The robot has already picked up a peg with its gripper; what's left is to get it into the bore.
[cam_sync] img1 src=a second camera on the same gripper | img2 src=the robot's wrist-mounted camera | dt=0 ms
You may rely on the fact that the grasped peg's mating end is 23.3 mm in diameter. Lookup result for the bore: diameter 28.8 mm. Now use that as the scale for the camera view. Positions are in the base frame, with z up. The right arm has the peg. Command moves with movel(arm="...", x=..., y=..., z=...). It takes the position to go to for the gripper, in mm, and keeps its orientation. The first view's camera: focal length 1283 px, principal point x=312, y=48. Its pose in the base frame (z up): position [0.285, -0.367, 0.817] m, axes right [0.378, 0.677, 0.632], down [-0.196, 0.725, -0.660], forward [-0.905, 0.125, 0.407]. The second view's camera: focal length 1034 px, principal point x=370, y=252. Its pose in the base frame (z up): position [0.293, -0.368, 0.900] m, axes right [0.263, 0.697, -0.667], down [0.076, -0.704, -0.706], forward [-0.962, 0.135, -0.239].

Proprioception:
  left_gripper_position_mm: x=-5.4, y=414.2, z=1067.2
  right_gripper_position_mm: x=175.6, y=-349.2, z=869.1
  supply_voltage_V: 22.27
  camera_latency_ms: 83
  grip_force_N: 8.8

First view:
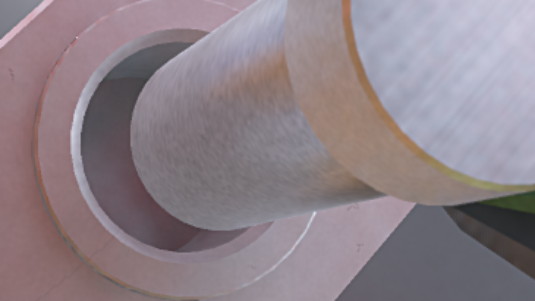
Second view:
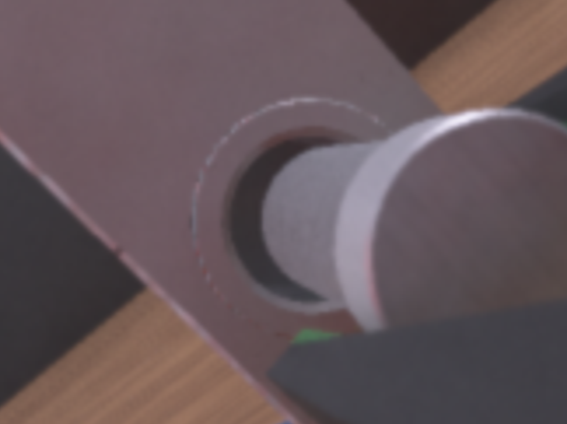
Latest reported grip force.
8.8 N

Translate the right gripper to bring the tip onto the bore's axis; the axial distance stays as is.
movel(arm="right", x=175.6, y=-350.1, z=869.2)
